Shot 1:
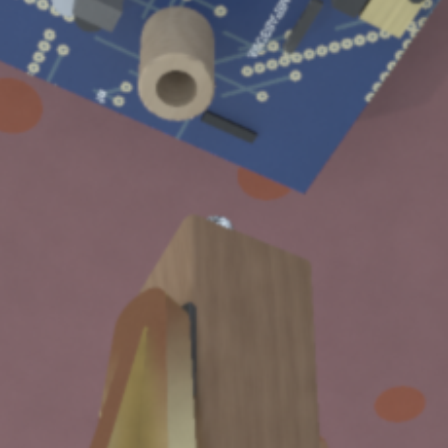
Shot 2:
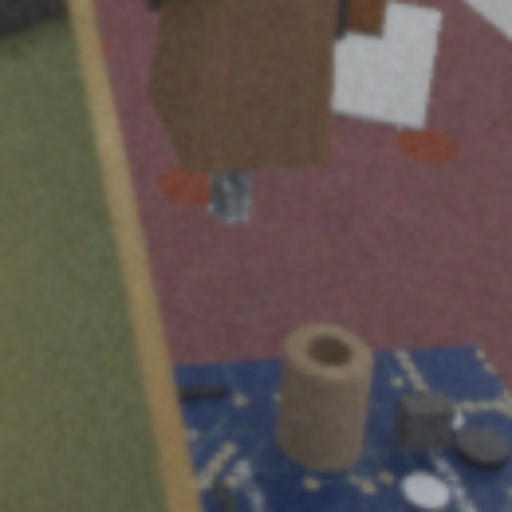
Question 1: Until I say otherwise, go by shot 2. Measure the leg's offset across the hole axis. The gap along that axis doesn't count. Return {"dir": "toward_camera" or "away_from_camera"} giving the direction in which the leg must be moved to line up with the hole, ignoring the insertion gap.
{"dir": "toward_camera"}
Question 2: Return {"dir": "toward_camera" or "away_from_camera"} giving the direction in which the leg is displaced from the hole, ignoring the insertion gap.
{"dir": "away_from_camera"}
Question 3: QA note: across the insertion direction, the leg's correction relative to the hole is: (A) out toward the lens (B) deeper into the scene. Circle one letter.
A
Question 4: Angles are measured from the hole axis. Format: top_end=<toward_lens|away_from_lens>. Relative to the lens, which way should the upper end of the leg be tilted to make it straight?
top_end=away_from_lens
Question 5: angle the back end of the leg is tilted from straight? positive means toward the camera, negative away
+2°
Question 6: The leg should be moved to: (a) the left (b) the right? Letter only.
b
